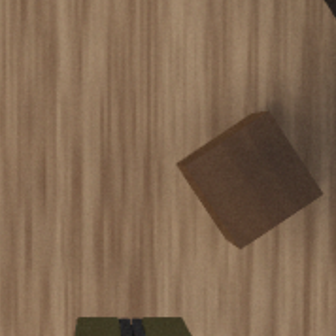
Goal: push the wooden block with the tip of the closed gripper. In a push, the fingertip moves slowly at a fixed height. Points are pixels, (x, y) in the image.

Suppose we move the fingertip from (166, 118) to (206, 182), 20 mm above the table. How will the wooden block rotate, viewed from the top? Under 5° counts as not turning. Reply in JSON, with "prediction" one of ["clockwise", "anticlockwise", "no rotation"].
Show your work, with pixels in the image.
In the image, it goes mostly down.
The center of mass is at (246, 178).
The push's line passes left of the center of mass.
Pushing down, left of the center of mass, turns it counterclockwise.
Answer: {"prediction": "anticlockwise"}
